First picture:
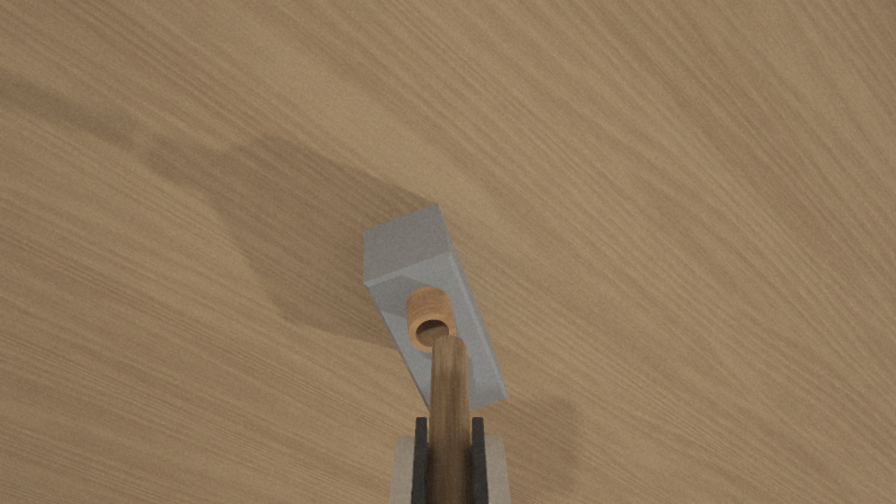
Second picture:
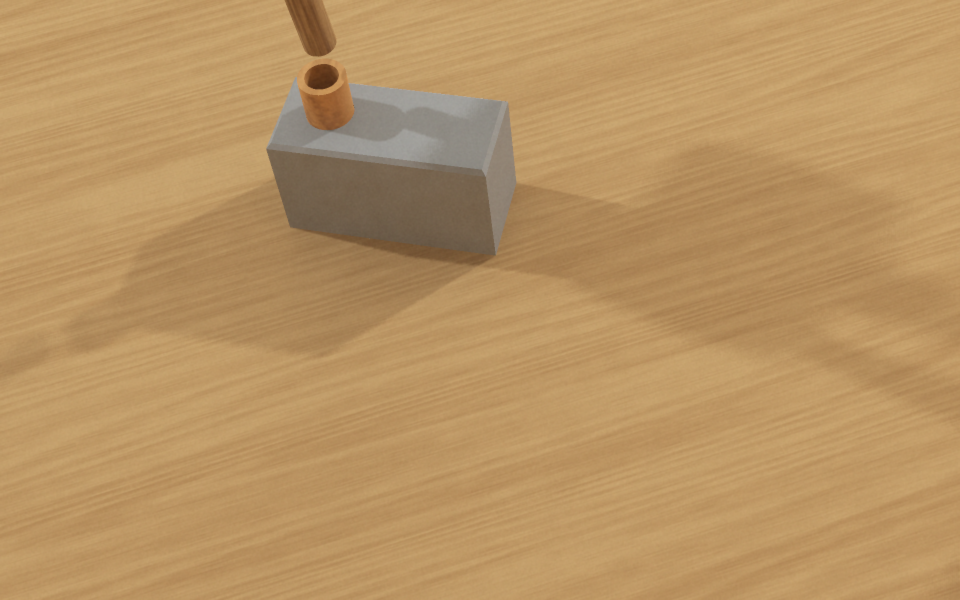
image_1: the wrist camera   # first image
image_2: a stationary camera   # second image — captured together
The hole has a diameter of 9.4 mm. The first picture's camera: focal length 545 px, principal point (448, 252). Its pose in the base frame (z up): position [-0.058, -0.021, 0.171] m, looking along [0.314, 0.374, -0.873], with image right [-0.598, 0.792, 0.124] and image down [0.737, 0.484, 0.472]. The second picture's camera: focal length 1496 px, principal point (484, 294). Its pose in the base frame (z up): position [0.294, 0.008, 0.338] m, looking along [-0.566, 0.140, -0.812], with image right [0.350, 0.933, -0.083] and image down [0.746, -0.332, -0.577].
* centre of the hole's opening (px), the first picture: (432, 333)
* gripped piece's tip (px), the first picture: (449, 348)
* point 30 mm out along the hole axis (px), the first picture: (445, 412)
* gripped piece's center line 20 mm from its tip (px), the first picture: (449, 404)
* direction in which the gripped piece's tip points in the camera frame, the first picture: [0.00, -0.48, 0.88]
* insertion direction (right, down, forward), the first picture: [-0.12, -0.47, 0.87]
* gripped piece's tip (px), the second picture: (319, 43)
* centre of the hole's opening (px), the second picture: (321, 76)
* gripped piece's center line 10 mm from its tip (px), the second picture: (310, 18)
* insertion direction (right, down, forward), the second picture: [0.08, 0.58, 0.81]
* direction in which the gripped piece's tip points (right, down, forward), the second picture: [0.14, 0.48, 0.86]
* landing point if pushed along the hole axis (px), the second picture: (325, 66)
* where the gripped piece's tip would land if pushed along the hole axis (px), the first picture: (445, 328)

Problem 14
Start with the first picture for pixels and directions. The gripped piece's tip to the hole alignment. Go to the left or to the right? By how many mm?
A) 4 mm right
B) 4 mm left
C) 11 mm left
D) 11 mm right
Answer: B

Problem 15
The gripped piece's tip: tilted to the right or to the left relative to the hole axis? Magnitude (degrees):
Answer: 7.1° right

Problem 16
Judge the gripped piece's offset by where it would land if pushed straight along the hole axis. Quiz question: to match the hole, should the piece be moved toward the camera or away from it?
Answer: Away from it

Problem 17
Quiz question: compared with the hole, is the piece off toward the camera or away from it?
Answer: Toward it

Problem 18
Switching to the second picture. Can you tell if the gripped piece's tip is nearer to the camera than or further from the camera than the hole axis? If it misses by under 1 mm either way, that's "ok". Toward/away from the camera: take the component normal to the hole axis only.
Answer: further

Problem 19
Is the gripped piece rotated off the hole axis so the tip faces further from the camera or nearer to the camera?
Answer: further

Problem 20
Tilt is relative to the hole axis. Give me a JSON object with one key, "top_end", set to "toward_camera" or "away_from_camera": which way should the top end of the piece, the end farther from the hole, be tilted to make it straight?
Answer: {"top_end": "away_from_camera"}
